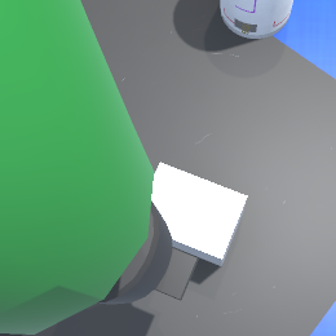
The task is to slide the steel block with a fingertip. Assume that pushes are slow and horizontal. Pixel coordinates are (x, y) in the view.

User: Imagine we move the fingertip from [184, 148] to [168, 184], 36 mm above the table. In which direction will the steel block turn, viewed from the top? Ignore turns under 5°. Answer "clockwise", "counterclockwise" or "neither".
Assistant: counterclockwise
